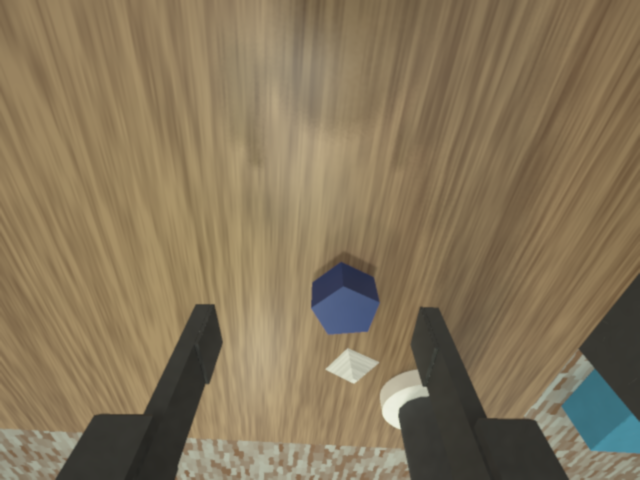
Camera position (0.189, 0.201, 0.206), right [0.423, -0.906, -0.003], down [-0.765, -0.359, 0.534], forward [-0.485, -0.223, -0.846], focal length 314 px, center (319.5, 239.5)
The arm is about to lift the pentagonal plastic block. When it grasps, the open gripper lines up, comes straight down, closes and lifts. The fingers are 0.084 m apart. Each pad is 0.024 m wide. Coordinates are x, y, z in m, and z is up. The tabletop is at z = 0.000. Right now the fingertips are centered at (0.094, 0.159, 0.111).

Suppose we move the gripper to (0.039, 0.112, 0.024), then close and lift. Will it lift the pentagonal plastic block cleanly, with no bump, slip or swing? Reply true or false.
true
